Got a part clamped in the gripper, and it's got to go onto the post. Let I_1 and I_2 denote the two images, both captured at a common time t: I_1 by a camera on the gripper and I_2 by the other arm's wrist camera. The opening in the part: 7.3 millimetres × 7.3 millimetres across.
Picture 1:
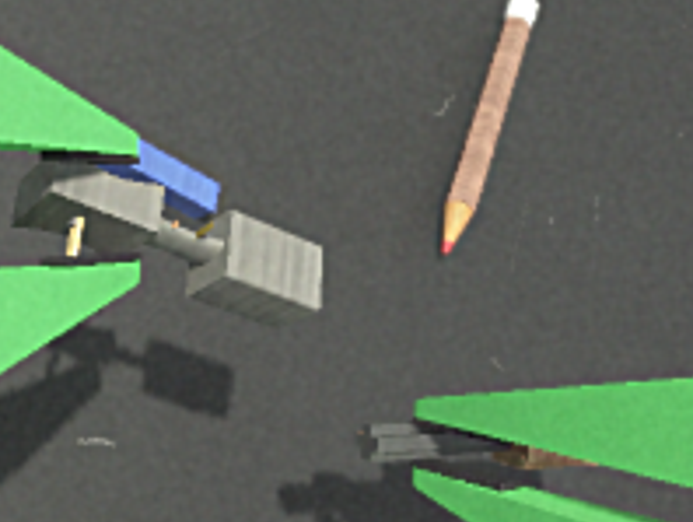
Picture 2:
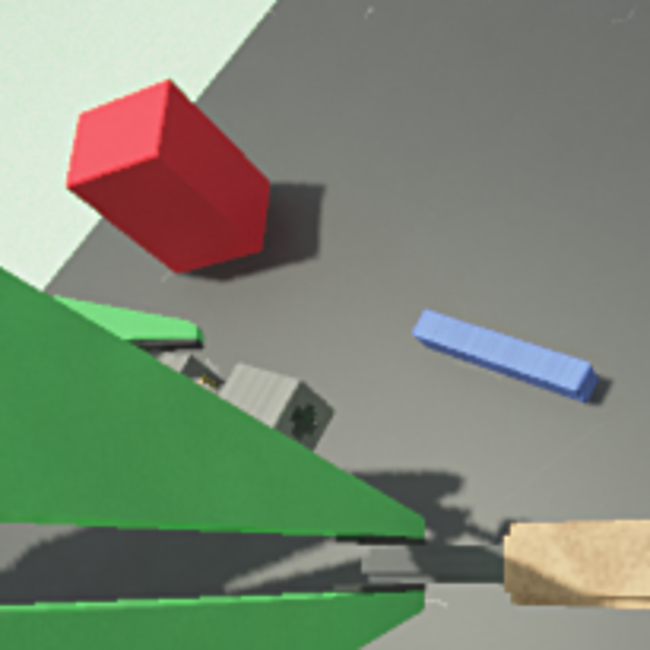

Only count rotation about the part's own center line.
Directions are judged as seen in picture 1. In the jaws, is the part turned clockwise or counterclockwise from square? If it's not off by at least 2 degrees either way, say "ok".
counterclockwise
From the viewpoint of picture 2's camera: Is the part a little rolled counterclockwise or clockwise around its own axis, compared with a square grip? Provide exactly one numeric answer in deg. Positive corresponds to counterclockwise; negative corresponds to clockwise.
-23
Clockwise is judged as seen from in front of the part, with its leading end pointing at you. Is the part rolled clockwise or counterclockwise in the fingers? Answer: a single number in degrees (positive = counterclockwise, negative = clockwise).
-23
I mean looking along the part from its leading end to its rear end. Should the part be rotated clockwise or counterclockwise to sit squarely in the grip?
counterclockwise
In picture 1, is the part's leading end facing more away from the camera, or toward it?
away
